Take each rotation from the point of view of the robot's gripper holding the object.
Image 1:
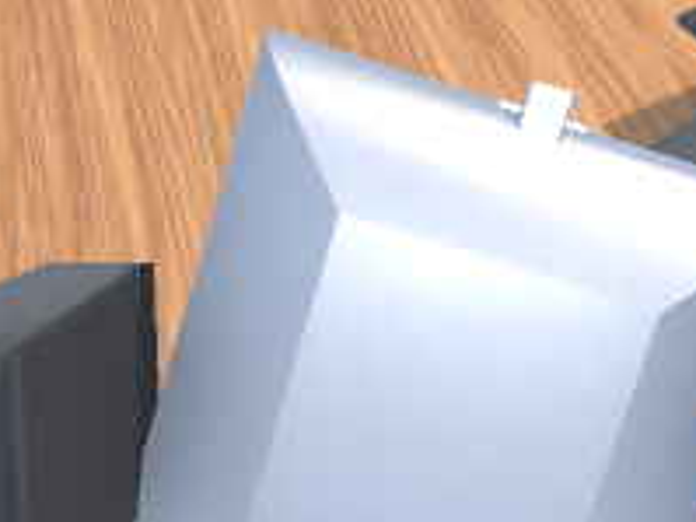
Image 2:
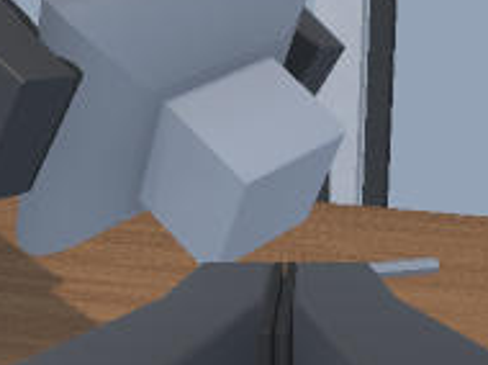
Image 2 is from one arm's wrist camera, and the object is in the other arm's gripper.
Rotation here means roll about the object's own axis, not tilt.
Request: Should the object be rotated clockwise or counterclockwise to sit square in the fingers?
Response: Counterclockwise
